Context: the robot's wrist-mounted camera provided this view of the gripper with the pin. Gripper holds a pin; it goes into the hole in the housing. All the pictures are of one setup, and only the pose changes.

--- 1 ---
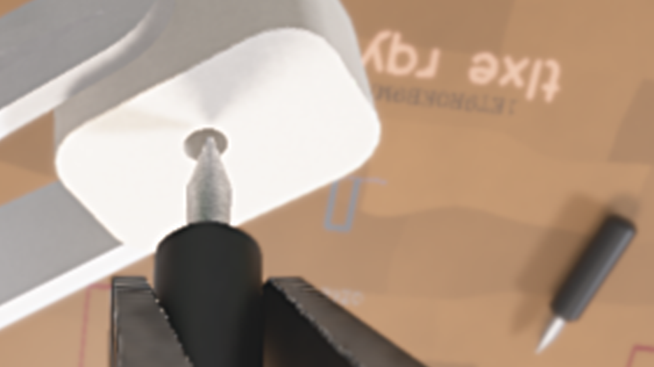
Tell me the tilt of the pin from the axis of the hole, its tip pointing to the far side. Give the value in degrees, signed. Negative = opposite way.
-2
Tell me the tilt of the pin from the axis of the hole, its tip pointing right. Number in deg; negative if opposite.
7
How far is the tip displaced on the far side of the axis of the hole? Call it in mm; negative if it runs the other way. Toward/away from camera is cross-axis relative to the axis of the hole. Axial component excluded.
-2.5
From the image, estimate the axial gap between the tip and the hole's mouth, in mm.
1.7 mm

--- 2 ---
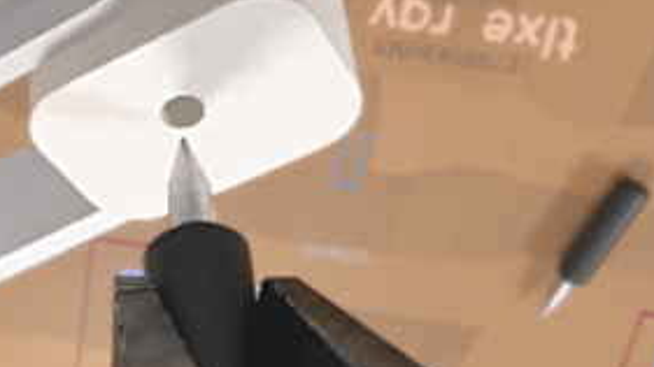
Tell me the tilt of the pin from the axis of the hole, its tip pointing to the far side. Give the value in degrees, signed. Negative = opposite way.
0
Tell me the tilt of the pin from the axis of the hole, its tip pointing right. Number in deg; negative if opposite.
-1
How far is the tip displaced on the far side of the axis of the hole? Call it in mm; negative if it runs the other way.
1.6
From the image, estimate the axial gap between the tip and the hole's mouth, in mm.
2.7 mm
